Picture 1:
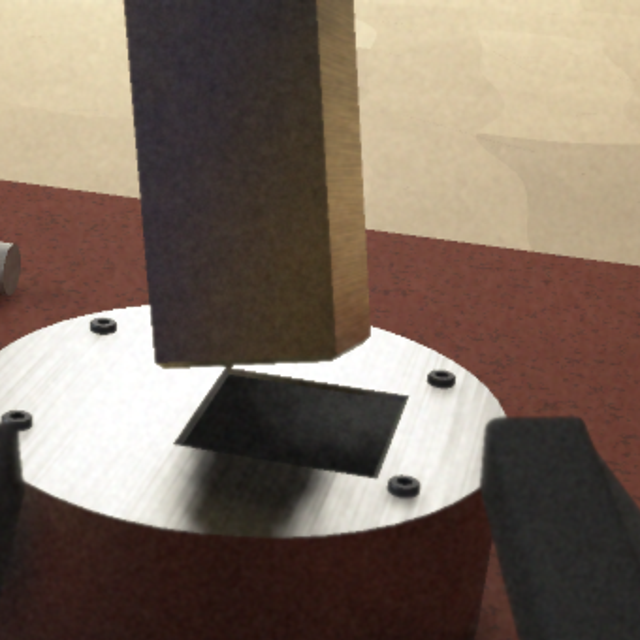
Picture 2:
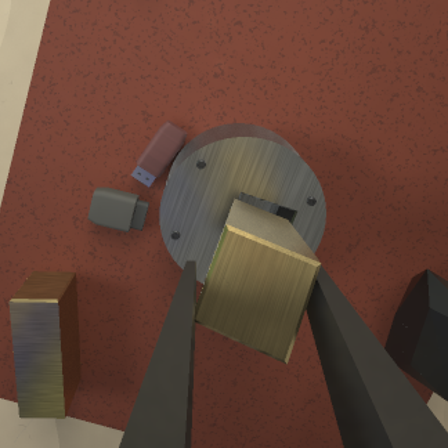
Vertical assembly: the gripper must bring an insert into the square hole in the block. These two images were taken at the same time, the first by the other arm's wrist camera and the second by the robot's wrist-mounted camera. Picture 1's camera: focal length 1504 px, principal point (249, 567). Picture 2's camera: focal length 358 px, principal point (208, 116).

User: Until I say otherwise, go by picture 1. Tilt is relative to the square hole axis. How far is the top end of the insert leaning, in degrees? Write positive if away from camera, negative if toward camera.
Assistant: +17°
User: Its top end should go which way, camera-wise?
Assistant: Toward the camera.
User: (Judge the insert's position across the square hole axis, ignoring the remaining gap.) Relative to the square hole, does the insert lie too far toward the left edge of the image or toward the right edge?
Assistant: It lies too far toward the left edge.
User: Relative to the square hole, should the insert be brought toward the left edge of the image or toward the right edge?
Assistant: It should be brought toward the right edge.
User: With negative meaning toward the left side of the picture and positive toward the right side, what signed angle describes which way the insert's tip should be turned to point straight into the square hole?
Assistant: -8°
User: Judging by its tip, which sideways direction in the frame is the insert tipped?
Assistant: Right
